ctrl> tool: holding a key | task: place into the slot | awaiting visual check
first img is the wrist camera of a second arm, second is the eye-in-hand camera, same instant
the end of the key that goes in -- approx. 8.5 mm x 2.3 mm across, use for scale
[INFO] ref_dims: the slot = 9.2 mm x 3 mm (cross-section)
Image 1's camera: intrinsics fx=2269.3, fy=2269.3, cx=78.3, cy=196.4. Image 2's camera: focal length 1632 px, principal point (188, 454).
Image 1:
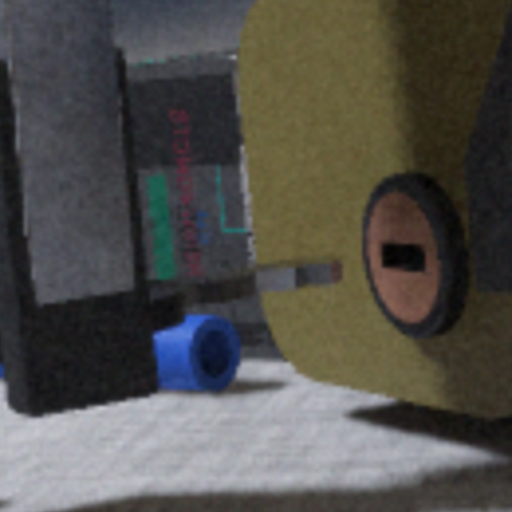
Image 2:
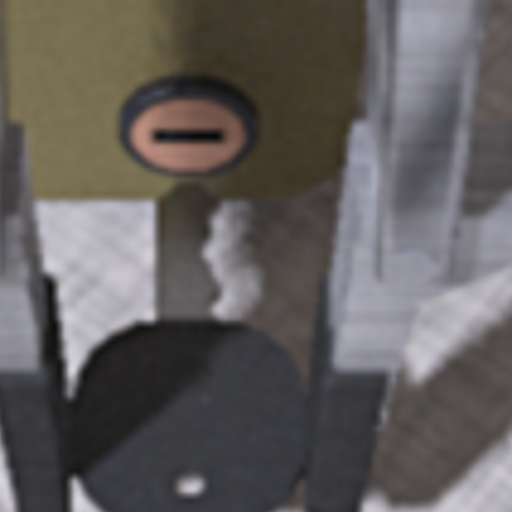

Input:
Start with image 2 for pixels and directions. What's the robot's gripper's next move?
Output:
It's lined up and straight, so guide it straight in.
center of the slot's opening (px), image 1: (402, 257)
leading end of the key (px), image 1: (336, 267)
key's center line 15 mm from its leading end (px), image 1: (213, 287)
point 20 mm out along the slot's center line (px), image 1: (241, 283)
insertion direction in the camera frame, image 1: [0.91, -0.13, 0.39]
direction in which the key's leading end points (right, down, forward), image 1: [0.91, -0.13, 0.39]
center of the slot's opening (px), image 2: (188, 136)
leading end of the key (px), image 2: (188, 187)
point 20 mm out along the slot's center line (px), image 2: (188, 261)
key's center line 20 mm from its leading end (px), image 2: (188, 318)
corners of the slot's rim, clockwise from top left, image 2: (152, 128), (223, 128), (223, 143), (153, 143)
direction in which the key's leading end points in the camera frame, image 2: [0.00, -0.88, 0.47]
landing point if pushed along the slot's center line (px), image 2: (188, 135)
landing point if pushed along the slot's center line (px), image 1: (403, 256)
